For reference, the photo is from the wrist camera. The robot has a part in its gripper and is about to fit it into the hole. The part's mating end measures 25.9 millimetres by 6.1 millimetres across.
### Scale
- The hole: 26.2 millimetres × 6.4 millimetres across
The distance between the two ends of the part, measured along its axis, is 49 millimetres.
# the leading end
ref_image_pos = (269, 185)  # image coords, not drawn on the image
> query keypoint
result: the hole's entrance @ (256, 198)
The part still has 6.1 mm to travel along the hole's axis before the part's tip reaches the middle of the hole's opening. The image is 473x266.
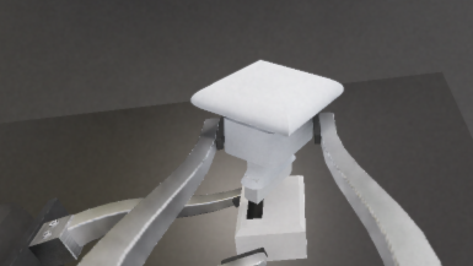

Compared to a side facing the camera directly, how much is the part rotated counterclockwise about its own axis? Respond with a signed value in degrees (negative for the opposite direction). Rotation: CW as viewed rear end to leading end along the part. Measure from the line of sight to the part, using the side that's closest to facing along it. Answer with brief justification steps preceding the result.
Across its leading end, its midline runs from (263, 183) to (274, 188)
Square to the camera, that would run from (262, 185) to (276, 185)
So it's rolled about 33° clockwise
Answer: -33
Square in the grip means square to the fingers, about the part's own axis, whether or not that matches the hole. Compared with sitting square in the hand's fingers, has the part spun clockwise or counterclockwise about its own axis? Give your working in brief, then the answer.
Across its leading end, its midline runs from (263, 183) to (274, 188)
Square in the fingers, that would run from (262, 185) to (276, 185)
So it's rolled about 31° clockwise
Answer: Clockwise
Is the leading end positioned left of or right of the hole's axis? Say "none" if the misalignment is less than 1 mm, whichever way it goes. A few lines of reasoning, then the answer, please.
Leading end at (269, 185), hole at (256, 198)
Gap along the axis ≈ 6.1 mm
Pushed straight in, it lands at (270, 197)
Its miss has a component of 13.9 px right
Scale that way ≈ 2.4 px/mm
Offset = 13.9 / 2.4 = 5.8 mm
Answer: Right
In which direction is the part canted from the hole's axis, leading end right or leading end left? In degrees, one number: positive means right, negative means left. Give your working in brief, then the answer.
Leading end at (269, 185)
30 mm back along its center line: (270, 123)
If it were straight, that would be at (263, 123)
The difference has a component of 7.4 px right
At about 2.59 px/mm, that's 7.4 / 2.59 = 2.9 mm
Its rear end leans asin(2.9 / 30) = 6° that way, so its leading end points left
Answer: -6
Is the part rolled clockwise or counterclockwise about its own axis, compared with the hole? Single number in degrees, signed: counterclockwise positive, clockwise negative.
-31
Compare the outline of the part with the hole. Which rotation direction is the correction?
Counterclockwise
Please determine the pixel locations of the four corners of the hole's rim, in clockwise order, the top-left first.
(250, 180), (265, 179), (262, 218), (246, 219)
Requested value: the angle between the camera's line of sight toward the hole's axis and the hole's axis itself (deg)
53°
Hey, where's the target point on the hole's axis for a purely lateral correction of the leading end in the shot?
(255, 186)
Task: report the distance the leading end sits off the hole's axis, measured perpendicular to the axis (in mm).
5.8 mm
